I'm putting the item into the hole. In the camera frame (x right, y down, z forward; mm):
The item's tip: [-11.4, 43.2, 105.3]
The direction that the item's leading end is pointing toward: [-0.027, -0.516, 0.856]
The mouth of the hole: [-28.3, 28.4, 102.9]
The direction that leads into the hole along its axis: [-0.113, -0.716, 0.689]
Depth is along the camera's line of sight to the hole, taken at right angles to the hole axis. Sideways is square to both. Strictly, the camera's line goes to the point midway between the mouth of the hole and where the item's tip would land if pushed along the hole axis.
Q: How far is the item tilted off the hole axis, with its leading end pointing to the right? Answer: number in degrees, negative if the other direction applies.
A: +7

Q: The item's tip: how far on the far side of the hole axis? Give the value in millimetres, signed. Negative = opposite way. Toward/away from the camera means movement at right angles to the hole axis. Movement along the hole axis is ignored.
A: +10

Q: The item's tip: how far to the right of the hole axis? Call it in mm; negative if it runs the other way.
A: +17

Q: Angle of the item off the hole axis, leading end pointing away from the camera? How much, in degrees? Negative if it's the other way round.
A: +14
